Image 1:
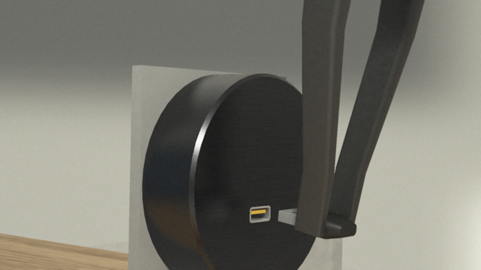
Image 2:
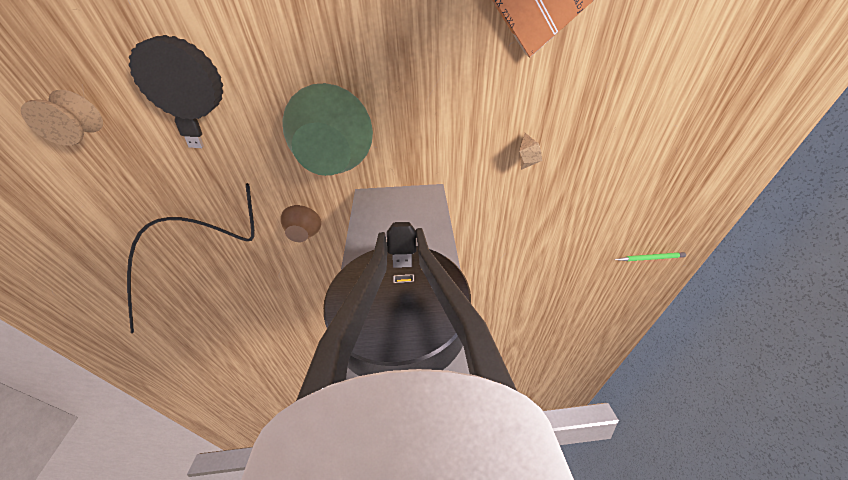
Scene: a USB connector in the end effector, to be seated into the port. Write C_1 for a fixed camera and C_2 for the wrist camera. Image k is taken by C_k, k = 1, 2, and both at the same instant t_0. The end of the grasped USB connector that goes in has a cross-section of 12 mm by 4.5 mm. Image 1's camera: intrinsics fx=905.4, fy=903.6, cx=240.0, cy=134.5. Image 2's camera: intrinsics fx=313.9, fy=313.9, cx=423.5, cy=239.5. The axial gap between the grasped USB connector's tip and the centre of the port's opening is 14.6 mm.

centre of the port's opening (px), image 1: (260, 214)
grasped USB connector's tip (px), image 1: (287, 214)
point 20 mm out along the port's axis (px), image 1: (298, 218)
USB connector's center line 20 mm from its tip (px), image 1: (325, 224)
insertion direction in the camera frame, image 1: [-0.77, -0.03, 0.64]
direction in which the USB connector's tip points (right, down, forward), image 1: [-0.73, -0.14, 0.67]
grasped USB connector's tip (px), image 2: (402, 265)
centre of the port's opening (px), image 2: (403, 278)
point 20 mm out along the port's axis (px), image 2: (401, 258)
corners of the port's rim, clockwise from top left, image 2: (394, 276), (412, 275), (413, 280), (394, 282)
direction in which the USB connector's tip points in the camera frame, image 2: [-0.02, 0.81, 0.59]
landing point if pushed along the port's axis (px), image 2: (403, 279)
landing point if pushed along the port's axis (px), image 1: (259, 211)
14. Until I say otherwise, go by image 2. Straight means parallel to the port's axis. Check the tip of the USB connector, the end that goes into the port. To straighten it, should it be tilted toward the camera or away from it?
Away from it
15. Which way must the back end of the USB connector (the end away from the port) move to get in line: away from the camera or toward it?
Toward it
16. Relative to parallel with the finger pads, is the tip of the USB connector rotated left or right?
left
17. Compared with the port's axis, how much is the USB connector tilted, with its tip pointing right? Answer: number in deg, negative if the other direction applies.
-3.8
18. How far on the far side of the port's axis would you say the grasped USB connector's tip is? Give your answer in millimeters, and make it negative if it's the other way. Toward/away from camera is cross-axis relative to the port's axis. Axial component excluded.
-1
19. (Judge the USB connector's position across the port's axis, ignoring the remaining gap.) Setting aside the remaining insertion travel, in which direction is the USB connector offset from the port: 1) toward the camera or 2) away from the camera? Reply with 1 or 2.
1
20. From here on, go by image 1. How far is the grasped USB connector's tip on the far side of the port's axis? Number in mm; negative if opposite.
0
